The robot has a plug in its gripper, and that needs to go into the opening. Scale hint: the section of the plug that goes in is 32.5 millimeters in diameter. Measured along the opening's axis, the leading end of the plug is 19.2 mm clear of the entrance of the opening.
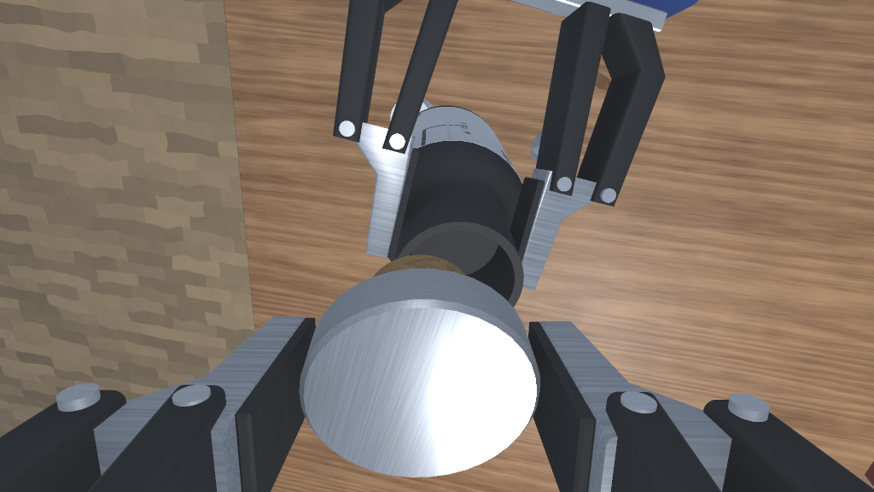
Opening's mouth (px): [458, 282]
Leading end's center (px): [419, 302]
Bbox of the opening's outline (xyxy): [401, 231, 514, 328]
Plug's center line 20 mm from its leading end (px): [420, 356]
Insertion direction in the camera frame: [-0.01, -0.44, 0.90]
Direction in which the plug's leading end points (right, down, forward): [-0.04, -0.47, 0.88]
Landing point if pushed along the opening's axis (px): [421, 265]
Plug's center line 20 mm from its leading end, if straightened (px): [417, 354]
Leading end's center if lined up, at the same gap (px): [462, 320]
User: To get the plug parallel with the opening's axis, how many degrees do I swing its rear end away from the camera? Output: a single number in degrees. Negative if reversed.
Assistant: -2
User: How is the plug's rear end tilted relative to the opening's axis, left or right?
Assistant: Right
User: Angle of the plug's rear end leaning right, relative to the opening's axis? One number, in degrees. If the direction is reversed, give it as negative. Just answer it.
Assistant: 2
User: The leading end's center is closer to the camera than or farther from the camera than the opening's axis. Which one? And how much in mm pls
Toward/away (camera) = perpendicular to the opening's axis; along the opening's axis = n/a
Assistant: 6 mm closer
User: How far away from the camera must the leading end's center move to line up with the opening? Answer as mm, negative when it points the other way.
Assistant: 6
